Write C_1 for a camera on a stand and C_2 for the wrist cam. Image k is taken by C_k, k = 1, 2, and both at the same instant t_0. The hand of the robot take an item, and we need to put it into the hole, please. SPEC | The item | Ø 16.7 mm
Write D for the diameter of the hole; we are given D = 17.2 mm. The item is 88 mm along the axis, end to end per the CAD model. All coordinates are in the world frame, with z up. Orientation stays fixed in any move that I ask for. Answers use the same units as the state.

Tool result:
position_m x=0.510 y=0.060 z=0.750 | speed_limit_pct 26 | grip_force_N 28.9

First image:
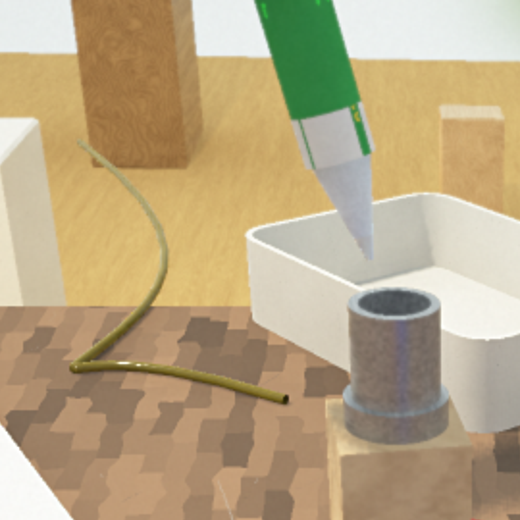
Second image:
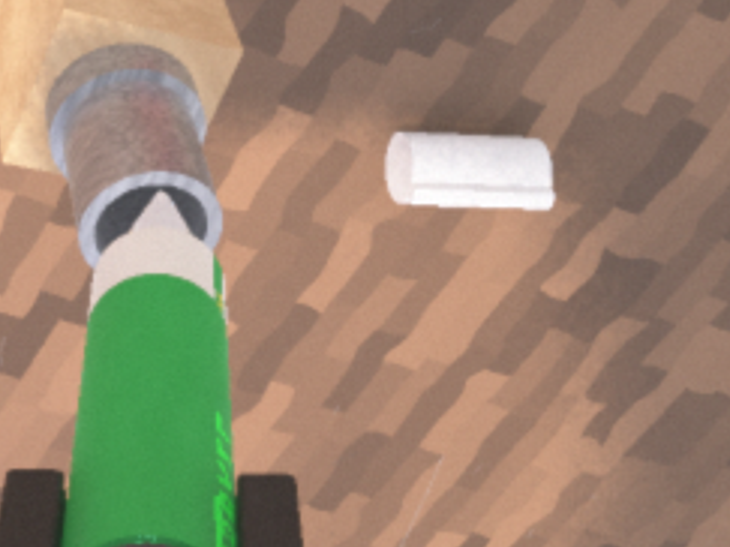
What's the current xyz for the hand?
x=0.510 y=0.060 z=0.750
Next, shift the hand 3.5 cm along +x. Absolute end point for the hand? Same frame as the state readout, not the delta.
x=0.545 y=0.060 z=0.750
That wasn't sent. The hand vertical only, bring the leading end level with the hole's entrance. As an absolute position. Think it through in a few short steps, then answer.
Now at x=0.510 y=0.060 z=0.750
Move by x=0.000 y=0.000 z=-0.007
x: 0.510 + 0.000 = 0.510
y: 0.060 + 0.000 = 0.060
z: 0.750 - 0.007 = 0.743
Final answer: x=0.510 y=0.060 z=0.743
